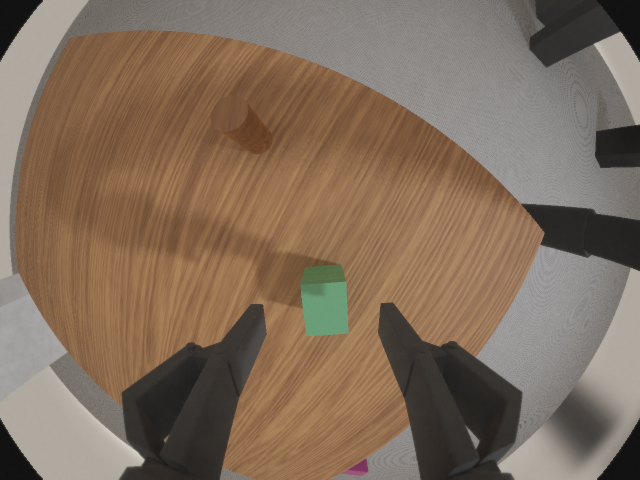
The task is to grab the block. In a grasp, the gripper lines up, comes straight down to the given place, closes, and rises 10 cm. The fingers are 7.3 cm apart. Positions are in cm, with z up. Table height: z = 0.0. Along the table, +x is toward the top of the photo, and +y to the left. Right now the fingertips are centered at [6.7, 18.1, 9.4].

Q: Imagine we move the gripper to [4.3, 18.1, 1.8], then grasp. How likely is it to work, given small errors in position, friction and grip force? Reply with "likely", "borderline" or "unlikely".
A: likely

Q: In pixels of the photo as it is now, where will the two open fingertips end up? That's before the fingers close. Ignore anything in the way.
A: [285, 304] and [360, 303]

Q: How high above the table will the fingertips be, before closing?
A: 1.8 cm

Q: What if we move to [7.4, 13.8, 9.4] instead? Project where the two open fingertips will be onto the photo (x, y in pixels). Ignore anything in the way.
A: [333, 311] and [440, 304]

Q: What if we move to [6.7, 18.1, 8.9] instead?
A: [266, 316] and [377, 315]

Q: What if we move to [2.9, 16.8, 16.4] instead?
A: [271, 448] and [420, 440]

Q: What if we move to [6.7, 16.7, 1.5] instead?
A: [299, 280] and [374, 278]
